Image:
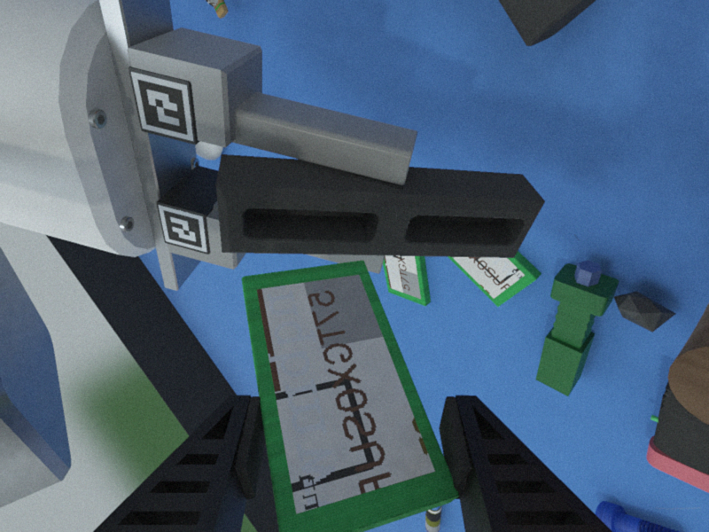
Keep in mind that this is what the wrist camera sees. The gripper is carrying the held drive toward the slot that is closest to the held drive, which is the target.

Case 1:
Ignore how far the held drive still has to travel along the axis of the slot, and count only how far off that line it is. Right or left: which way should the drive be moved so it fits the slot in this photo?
right

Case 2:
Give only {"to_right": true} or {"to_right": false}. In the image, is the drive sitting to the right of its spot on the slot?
{"to_right": false}

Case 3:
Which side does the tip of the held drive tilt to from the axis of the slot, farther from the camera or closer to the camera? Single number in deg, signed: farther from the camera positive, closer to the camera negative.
-6

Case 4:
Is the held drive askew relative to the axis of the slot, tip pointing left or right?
left

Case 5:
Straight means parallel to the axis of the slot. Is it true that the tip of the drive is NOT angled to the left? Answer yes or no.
no

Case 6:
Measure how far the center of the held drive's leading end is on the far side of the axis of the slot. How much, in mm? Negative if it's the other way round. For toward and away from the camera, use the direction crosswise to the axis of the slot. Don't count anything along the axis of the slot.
8.2

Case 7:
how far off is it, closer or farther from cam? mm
farther, 8.2 mm

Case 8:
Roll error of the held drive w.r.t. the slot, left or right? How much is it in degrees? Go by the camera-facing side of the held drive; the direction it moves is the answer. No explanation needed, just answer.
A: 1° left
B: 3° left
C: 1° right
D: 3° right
B

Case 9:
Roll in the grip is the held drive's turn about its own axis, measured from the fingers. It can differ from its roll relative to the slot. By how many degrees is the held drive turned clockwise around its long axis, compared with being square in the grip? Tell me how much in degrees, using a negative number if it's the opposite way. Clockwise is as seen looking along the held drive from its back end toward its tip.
8
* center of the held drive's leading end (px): (305, 275)
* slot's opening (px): (312, 226)
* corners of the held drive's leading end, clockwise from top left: (241, 276), (364, 259), (361, 274), (242, 291)
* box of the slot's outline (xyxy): [243, 209, 377, 241]
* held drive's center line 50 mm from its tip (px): (359, 469)
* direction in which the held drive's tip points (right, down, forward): [-0.28, -0.74, 0.61]
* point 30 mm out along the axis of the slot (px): (322, 310)
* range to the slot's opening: 11.3 cm
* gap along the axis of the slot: 10.2 mm
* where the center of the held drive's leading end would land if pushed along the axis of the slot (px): (303, 250)
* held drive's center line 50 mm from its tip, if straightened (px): (321, 468)
